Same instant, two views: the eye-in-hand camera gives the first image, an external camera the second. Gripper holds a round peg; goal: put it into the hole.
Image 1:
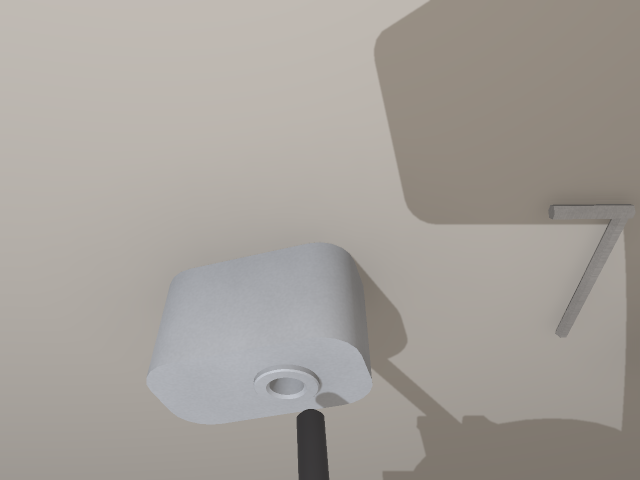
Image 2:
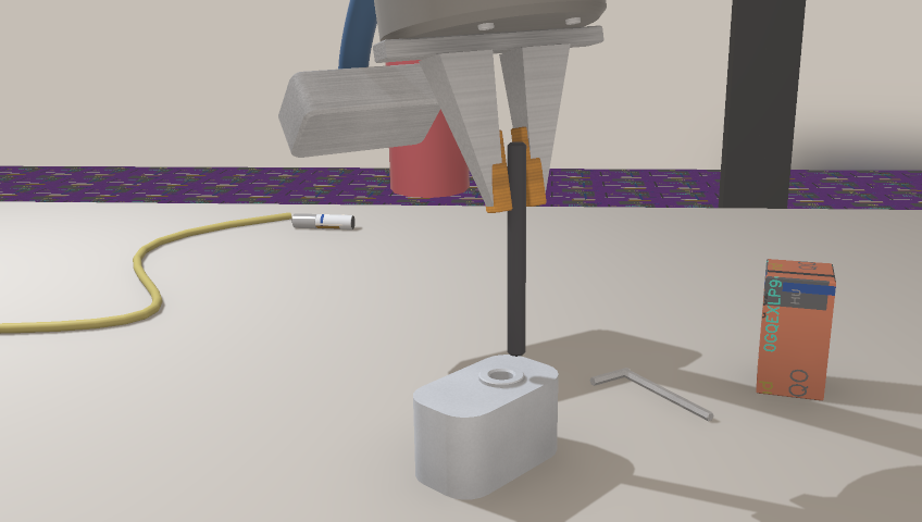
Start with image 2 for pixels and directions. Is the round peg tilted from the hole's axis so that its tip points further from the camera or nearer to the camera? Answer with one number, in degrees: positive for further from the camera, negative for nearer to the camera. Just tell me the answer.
-6
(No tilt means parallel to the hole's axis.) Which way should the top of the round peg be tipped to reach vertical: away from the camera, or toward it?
toward
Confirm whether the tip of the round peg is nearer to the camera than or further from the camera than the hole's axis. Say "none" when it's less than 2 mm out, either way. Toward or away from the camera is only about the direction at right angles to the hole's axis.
further
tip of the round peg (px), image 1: (310,414)
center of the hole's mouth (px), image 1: (286,388)
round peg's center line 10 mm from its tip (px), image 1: (312,454)
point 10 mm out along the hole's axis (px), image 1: (285,427)
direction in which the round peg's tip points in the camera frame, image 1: [-0.06, -0.62, 0.78]
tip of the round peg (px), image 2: (516,354)
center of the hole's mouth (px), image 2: (501,374)
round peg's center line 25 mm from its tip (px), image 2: (516,286)
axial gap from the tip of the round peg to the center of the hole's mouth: 6.5 mm
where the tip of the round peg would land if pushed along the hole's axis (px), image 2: (516,371)
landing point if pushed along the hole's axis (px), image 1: (310,390)
